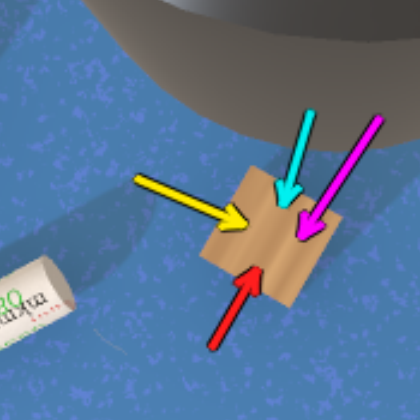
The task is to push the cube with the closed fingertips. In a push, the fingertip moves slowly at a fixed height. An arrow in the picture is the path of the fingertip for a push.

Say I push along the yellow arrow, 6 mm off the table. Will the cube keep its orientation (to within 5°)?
Yes.
